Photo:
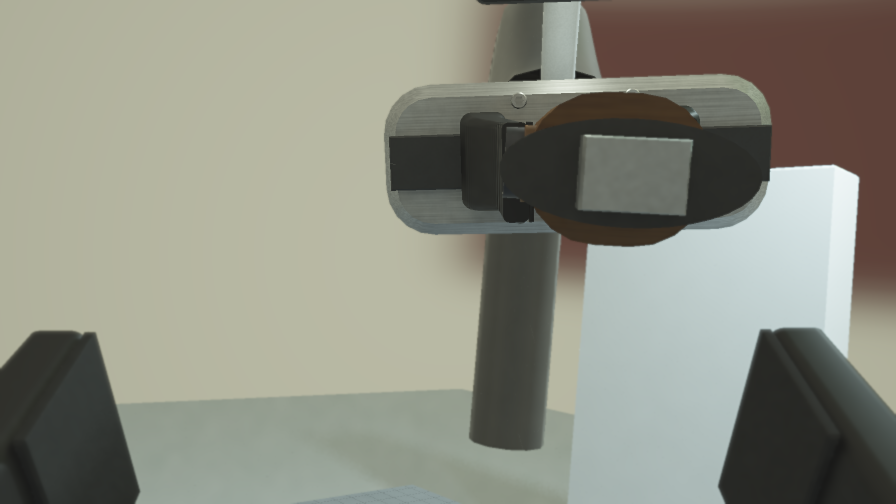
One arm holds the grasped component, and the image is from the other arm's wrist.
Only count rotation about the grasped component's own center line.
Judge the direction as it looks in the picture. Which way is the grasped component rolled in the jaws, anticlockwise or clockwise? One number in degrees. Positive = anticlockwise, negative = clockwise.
-4
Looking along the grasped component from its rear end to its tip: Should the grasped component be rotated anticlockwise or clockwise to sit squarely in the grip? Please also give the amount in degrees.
4 degrees clockwise
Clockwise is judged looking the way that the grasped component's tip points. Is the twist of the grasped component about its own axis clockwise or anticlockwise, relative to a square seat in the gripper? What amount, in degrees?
4 degrees anticlockwise
